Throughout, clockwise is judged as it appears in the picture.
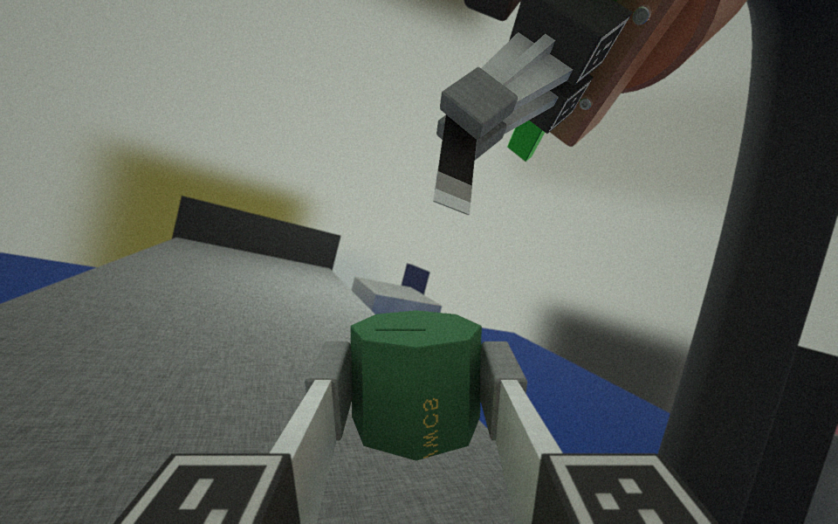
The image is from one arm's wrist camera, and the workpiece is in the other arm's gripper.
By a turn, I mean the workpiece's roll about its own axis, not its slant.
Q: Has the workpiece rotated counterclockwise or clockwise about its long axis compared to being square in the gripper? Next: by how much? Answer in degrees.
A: 24 deg clockwise
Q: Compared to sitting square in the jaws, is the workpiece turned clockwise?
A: Yes
